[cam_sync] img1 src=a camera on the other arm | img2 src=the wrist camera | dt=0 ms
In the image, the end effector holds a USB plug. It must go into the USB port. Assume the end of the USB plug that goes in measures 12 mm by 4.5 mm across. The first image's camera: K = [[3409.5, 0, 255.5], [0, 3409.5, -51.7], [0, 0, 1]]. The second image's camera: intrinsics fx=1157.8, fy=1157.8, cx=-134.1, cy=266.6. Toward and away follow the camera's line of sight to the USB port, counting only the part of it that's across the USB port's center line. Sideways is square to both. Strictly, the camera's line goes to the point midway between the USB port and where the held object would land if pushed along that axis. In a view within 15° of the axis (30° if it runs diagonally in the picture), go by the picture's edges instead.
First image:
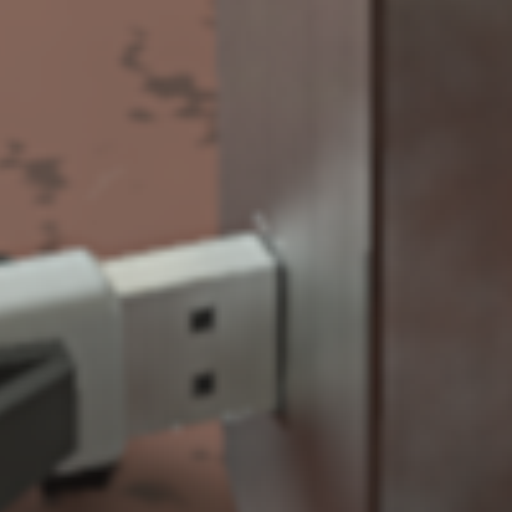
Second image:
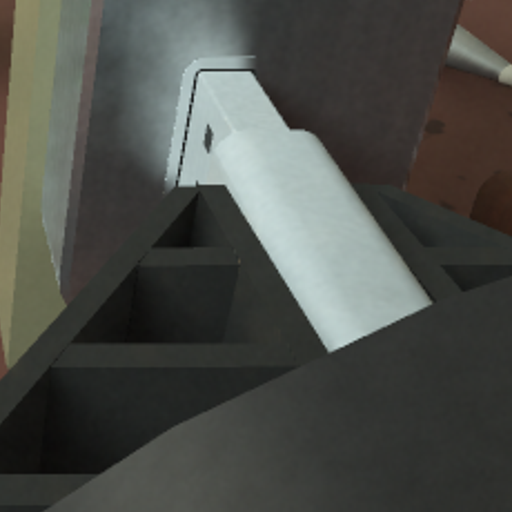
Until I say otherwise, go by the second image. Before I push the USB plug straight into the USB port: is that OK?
Yes. It's lined up and straight, so slide it straight in.
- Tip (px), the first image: [268, 320]
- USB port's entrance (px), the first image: [271, 325]
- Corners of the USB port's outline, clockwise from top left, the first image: [258, 229], [284, 264], [285, 420], [259, 382]
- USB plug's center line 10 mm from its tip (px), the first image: [133, 348]
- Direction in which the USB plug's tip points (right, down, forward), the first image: [0.94, -0.16, 0.32]
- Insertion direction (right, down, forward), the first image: [0.94, -0.16, 0.31]
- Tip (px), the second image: [212, 134]
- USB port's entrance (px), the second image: [214, 136]
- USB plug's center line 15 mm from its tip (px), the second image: [263, 228]
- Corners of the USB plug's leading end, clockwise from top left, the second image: [197, 70], [251, 69], [226, 194], [175, 194]
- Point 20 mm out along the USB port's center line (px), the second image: [284, 268]
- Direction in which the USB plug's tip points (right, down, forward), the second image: [-0.01, -0.57, 0.82]
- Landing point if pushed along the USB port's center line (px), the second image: [212, 133]
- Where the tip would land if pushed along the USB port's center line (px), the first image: [270, 320]
